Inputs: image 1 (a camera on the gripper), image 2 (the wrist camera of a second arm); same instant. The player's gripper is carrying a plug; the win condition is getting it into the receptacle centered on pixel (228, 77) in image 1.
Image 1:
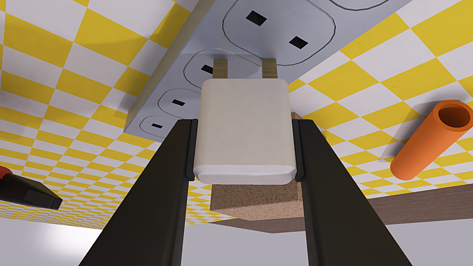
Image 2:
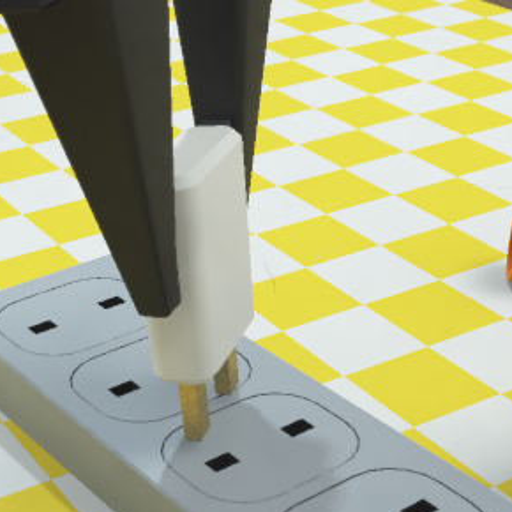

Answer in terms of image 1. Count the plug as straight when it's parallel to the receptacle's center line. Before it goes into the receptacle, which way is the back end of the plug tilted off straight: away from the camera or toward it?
The back end is tilted 7° toward the camera.
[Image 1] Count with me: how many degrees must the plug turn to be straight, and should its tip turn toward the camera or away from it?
7 degrees, toward the camera.
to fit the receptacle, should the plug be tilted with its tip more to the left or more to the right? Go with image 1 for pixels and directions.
right
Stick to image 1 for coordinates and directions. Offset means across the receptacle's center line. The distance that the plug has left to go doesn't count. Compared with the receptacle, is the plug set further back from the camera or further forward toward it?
Further forward
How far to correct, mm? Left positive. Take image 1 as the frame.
7.4 mm
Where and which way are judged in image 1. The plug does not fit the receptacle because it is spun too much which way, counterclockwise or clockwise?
counterclockwise
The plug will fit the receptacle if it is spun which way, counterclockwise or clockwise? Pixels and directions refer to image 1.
clockwise
